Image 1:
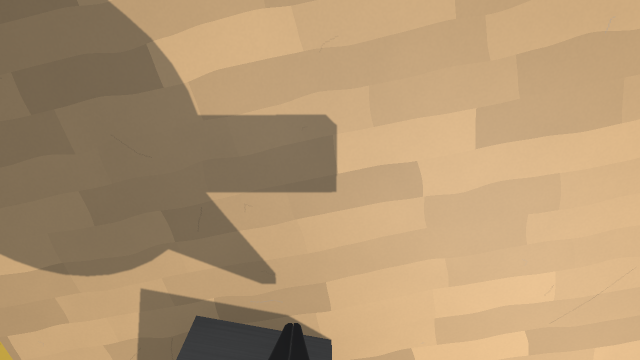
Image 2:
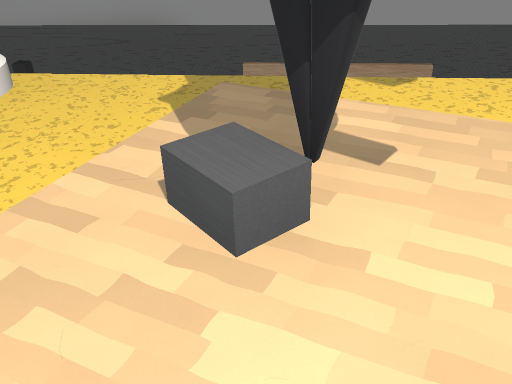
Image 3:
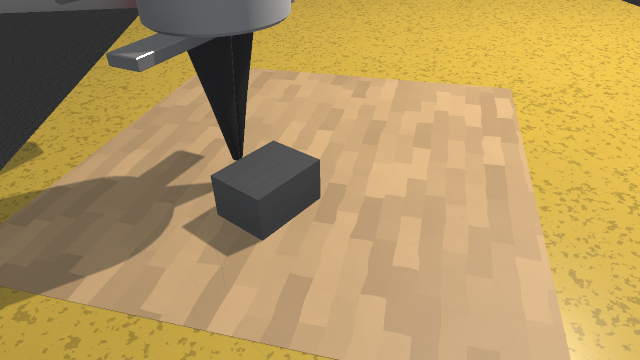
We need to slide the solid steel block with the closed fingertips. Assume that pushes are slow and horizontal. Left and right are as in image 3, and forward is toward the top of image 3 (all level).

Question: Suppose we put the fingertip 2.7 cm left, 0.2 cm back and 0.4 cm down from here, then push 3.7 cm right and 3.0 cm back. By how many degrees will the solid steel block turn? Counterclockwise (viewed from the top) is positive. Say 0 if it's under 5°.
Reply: 22
